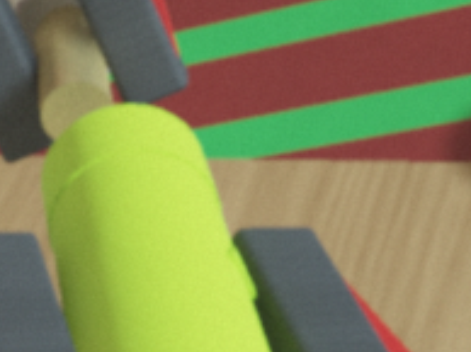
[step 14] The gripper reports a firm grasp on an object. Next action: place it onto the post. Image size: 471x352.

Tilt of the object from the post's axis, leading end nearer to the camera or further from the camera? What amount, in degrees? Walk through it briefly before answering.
Leading end at [121, 176]
20 mm back along its center line: [148, 283]
If it were straight, that would be at [139, 285]
The difference has a component of 0.7 px nearer to the camera
At about 9.69 px/mm, that's 0.7 / 9.69 = 0.1 mm
Its back end leans asin(0.1 / 20) = 0° that way
Answer: 0°
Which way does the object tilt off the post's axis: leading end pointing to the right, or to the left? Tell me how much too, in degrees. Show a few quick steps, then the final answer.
Leading end at [121, 176]
20 mm back along its center line: [148, 283]
If it were straight, that would be at [139, 285]
The difference has a component of 9.3 px to the right
At about 11.91 px/mm, that's 9.3 / 11.91 = 0.8 mm
Its back end leans asin(0.8 / 20) = 2° that way, so its leading end points to the left
Answer: 2° left
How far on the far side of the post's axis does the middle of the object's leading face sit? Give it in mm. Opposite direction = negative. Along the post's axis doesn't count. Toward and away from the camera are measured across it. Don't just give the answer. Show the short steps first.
Leading end at [121, 176], post at [77, 114]
Gap along the axis ≈ 16.5 mm
Pushed straight on, it lands at [110, 103]
Its miss has a component of 5.5 px nearer to the camera
Scale that way ≈ 8.41 px/mm
Offset = 5.5 / 8.41 = 0.7 mm
Answer: -0.7
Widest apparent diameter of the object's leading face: 165 px
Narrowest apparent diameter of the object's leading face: 139 px
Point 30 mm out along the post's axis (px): [94, 259]
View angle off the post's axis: 26°
